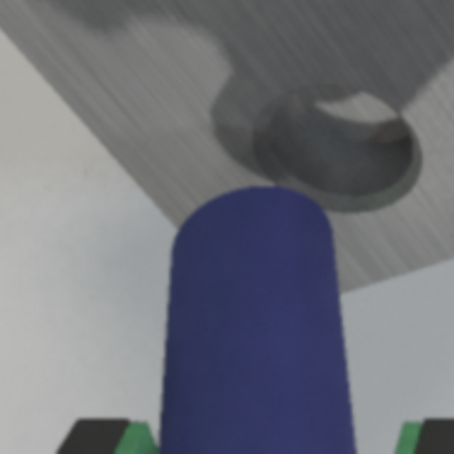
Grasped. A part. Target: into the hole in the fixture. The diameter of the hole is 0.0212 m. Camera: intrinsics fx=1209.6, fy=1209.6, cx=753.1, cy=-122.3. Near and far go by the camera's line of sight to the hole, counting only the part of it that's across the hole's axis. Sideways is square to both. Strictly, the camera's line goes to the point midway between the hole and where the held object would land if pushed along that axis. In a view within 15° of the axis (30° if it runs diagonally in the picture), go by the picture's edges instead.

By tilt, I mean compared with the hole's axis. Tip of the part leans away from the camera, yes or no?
Yes
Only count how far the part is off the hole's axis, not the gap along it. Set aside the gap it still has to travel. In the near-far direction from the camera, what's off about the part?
It's too far from the camera.
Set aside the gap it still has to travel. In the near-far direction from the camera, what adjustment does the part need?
Move it nearer the camera.
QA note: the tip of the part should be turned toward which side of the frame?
Right
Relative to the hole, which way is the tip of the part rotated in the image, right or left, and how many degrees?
Left, 17 degrees
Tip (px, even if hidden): (253, 239)
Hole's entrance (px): (337, 151)
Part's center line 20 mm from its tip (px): (256, 343)
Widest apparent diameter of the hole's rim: 148 px
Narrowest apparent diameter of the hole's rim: 106 px
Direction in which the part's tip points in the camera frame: [-0.36, -0.39, 0.84]
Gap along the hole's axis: 13.9 mm
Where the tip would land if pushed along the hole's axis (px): (287, 168)
